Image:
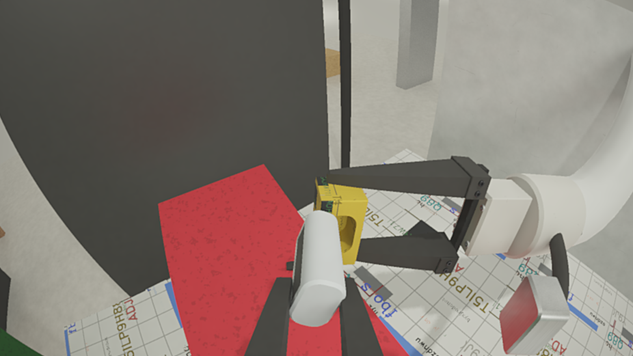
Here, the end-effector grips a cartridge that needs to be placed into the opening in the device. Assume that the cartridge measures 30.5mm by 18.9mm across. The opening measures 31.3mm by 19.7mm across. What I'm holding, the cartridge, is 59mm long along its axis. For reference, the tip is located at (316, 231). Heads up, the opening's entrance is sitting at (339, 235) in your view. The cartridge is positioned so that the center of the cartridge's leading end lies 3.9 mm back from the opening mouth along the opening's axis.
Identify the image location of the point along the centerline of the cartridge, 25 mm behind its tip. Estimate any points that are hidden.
(316, 258)

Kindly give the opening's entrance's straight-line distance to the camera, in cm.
17.8 cm

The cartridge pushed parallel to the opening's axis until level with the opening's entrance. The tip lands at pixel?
(315, 227)

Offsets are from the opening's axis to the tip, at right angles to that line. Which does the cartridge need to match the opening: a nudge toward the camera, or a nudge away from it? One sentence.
It needs a nudge away from the camera.

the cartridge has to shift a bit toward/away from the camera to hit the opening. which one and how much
away, 10.5 mm

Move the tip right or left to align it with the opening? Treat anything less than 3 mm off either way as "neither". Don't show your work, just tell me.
Right

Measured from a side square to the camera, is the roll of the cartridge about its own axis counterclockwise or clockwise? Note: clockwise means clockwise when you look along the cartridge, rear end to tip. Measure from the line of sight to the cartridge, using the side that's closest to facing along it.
Clockwise

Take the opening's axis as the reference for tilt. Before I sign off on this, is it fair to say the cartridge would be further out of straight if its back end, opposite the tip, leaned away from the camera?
No

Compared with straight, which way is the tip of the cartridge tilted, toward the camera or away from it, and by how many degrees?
Away from the camera, 6.8°

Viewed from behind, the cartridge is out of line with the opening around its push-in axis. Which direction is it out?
Clockwise

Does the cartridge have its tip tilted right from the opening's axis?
Yes

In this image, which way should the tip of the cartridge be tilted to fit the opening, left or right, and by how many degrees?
Left, 5.0 degrees

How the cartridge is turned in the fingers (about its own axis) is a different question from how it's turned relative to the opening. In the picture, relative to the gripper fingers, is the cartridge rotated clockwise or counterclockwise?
It's rotated clockwise.

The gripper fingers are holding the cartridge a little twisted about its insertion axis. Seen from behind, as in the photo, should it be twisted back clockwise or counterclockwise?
Counterclockwise

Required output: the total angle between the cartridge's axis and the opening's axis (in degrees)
8.5
